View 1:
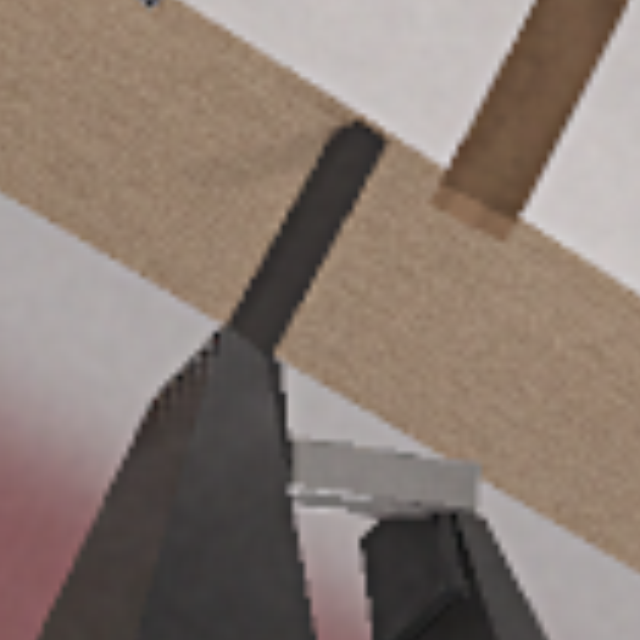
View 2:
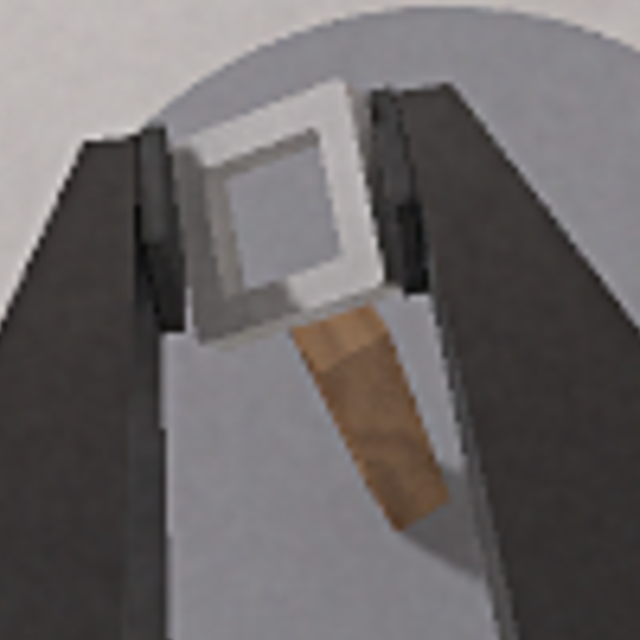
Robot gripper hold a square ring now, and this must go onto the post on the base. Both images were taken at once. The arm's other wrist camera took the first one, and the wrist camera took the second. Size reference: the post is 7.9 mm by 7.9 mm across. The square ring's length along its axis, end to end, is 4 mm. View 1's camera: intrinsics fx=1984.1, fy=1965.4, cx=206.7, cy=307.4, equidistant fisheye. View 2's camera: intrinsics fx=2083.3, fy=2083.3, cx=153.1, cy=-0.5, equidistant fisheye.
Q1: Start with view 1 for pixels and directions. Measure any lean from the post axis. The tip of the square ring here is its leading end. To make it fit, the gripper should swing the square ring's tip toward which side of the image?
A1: Right

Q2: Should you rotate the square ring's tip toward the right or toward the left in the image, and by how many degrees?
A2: Toward the right, 22.8°

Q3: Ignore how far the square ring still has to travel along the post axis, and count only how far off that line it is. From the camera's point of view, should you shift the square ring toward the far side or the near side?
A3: The far side

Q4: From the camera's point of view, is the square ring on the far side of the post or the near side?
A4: The near side
